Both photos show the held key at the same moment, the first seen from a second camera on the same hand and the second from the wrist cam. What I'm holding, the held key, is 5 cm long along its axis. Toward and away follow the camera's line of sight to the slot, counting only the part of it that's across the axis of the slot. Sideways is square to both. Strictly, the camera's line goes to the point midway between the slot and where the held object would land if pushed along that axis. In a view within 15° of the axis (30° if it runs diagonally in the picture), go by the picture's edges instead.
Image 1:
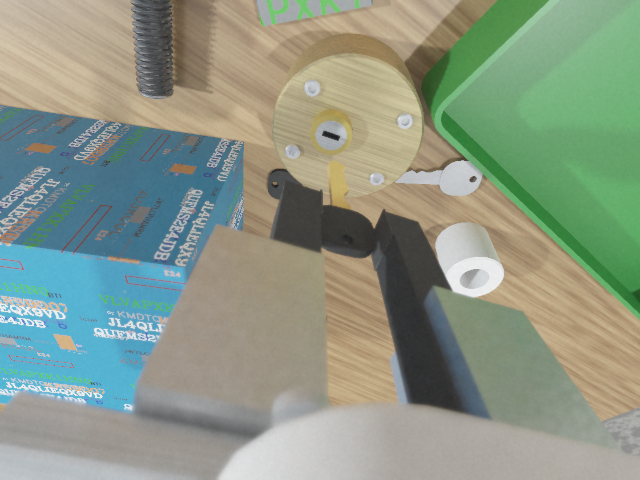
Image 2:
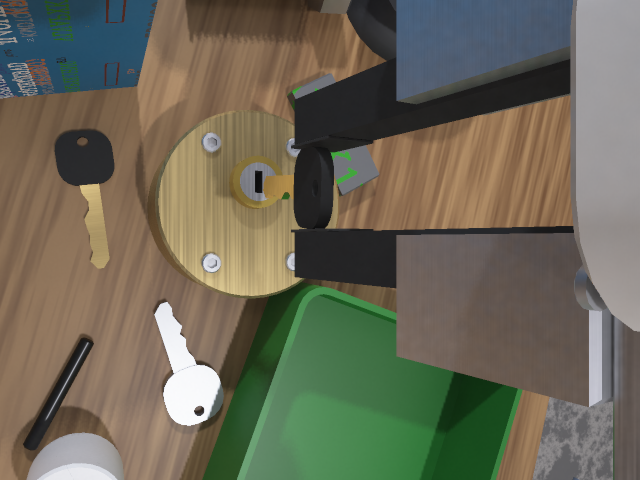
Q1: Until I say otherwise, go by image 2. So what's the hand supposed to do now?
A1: Tilt the held key's tail end 5 degrees toward the top of the picture, pivoting on its leading end. Shift the held key 3 mm toward the top of the picture and 3 mm to the far side. Then slide it straight in.
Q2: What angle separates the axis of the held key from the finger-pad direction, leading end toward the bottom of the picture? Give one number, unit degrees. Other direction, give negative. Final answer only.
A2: -5
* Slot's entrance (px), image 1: (331, 135)
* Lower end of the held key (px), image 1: (336, 163)
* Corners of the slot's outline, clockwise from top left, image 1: (323, 130), (340, 135), (338, 141), (321, 135)
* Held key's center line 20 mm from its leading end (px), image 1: (339, 193)
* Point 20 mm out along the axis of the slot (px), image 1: (329, 159)
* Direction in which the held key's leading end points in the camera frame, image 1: [-0.03, -0.66, 0.75]
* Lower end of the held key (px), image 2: (266, 187)
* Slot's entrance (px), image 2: (258, 181)
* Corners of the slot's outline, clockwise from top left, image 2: (255, 170), (262, 170), (262, 192), (255, 192)
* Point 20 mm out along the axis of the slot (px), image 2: (275, 175)
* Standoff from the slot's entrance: 17 mm
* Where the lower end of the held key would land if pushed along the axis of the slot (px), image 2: (252, 192)
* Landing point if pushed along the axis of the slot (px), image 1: (337, 143)
